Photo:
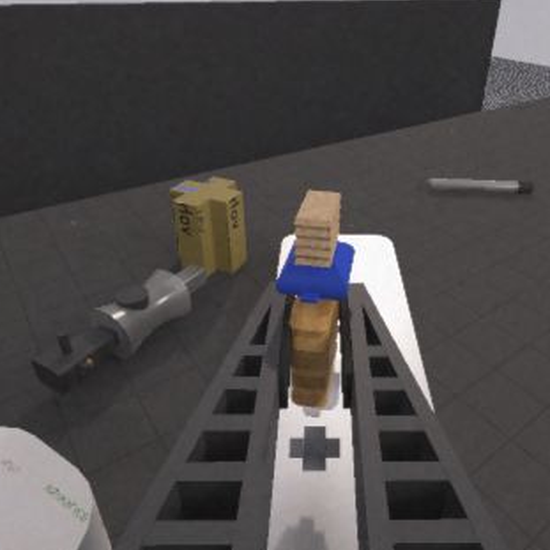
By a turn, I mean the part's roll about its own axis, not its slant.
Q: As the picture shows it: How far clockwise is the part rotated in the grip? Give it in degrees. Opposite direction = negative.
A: 9
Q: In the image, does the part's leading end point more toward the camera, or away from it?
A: away
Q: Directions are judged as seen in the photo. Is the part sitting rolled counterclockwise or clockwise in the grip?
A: clockwise
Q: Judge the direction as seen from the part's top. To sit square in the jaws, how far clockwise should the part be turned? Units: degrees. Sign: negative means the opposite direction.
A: -9
